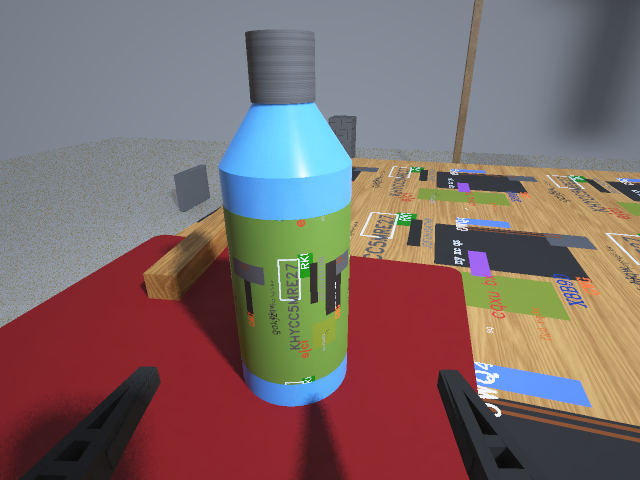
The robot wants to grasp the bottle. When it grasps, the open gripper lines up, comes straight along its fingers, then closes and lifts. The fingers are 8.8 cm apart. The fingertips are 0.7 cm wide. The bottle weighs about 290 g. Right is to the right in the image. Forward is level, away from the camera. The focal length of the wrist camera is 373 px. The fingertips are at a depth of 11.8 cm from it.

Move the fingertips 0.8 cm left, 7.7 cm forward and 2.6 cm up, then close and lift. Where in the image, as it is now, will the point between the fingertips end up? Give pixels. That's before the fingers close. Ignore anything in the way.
(287, 213)

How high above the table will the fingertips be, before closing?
9.8 cm

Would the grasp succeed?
Yes

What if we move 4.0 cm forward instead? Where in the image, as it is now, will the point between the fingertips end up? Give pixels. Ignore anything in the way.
(302, 304)

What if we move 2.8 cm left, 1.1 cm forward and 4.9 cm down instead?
(233, 450)

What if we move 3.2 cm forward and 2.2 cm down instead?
(303, 357)
